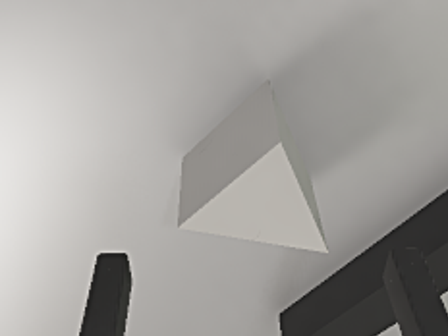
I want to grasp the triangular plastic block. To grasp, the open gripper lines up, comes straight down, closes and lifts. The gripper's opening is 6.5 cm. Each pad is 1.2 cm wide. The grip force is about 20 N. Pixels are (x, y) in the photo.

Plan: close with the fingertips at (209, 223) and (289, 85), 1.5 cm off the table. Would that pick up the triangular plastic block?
Yes.
